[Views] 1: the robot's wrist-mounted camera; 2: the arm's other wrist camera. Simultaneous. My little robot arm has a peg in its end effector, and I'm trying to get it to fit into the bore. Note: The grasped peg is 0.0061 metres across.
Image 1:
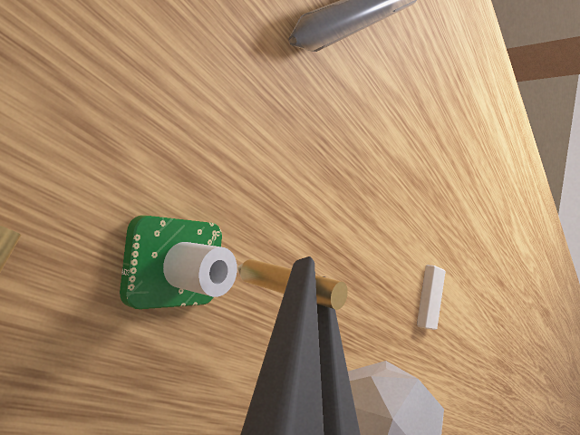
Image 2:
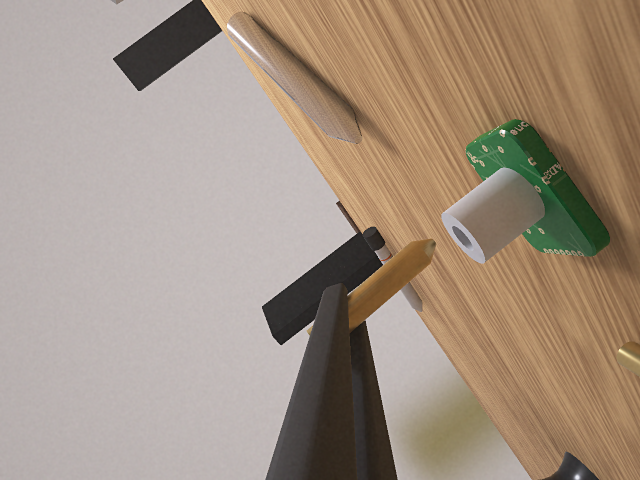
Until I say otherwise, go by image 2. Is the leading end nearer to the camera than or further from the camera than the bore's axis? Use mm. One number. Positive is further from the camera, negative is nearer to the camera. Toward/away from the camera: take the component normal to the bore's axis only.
1.0
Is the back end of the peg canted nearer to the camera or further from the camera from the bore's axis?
Nearer
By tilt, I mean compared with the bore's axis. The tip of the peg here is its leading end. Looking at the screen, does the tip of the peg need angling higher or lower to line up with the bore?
Lower
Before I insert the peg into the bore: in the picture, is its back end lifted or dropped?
Dropped
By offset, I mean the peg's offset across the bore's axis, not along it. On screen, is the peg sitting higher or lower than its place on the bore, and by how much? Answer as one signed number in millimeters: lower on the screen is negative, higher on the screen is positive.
+3.1 mm
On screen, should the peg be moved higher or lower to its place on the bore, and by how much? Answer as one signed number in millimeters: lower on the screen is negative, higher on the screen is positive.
-3.1 mm
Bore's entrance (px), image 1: (218, 271)
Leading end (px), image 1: (240, 268)
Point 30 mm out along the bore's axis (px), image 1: (308, 290)
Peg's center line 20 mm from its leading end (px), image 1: (296, 283)
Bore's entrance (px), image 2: (462, 238)
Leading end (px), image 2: (433, 241)
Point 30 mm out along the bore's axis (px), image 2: (347, 327)
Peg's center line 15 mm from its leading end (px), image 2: (379, 287)
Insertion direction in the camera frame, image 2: [0.79, -0.61, 0.04]
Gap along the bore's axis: 4.9 mm
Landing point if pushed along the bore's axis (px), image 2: (451, 227)
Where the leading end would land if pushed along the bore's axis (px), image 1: (227, 265)
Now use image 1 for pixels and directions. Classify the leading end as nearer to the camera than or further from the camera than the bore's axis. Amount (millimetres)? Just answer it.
2.6 mm further
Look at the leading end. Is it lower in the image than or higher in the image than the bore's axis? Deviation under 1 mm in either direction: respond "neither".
Higher
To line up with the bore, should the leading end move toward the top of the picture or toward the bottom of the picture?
Down
